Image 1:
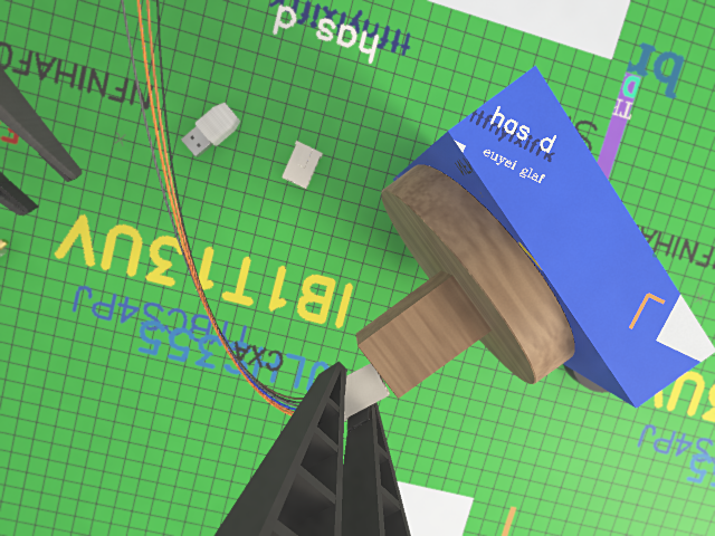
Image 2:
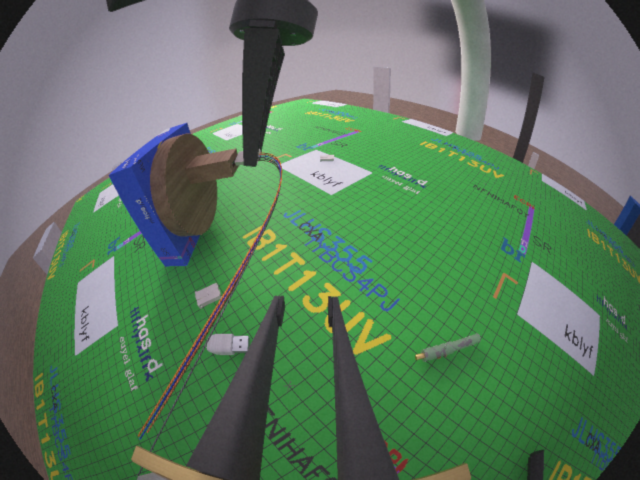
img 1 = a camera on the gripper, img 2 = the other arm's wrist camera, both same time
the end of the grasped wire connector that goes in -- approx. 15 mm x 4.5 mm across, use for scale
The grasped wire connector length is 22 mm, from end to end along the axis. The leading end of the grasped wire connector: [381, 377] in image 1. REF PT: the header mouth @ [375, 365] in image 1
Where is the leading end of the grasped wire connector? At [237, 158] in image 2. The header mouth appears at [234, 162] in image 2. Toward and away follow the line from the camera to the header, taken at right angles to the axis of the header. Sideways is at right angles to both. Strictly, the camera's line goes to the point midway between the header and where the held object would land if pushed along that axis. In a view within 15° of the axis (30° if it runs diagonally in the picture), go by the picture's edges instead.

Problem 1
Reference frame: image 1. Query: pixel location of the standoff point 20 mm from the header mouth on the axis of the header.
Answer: [337, 392]
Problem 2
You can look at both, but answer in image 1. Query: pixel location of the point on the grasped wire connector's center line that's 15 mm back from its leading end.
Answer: [350, 394]
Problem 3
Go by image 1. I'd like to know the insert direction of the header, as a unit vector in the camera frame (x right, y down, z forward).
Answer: [0.80, -0.60, -0.02]
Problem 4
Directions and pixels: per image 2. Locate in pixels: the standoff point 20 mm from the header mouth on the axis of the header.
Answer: [254, 158]
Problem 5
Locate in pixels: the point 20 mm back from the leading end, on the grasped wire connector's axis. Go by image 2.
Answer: [256, 156]
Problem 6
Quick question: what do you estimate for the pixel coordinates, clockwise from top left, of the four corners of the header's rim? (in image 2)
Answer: [236, 156], [237, 160], [233, 168], [231, 163]
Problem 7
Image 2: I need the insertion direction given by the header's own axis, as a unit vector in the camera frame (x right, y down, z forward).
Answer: [-1.00, 0.08, 0.01]
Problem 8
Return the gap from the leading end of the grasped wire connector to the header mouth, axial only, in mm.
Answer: 1.2 mm
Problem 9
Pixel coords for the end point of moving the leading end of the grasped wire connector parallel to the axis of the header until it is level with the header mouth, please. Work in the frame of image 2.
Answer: [236, 158]
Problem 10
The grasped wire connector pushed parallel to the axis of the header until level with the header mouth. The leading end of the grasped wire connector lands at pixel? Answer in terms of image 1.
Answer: [383, 376]
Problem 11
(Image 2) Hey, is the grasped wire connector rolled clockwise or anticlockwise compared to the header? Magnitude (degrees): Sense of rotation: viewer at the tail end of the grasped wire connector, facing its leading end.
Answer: Anticlockwise, 20°
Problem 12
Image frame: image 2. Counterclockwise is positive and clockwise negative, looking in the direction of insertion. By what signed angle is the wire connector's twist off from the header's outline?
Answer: +20°
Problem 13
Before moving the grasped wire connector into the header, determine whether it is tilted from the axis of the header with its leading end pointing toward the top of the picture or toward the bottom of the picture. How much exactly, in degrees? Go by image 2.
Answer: Up, 4°
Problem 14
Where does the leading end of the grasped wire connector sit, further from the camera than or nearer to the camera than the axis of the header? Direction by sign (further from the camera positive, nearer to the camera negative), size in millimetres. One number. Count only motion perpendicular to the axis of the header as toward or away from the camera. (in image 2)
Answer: 5.0
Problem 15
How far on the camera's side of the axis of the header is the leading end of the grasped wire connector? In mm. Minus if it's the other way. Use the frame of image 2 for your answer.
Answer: -5.0
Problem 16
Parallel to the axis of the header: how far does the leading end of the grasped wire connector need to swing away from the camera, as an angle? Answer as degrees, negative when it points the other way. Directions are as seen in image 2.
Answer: -7
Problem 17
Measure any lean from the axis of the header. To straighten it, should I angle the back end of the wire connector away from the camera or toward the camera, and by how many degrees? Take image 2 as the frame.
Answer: Away from the camera, 7 degrees
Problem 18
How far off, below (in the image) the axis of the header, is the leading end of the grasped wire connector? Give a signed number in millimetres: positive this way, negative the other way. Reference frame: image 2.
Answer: -3.1
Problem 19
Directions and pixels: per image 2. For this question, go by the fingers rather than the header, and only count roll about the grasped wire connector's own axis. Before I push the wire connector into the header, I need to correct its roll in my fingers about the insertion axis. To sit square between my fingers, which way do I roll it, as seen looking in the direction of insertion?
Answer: Clockwise
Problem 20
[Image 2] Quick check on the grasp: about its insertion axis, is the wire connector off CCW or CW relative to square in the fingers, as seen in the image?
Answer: CCW
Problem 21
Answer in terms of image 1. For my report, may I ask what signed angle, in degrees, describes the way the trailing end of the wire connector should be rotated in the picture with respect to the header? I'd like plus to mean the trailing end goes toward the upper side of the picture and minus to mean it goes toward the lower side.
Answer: -8°
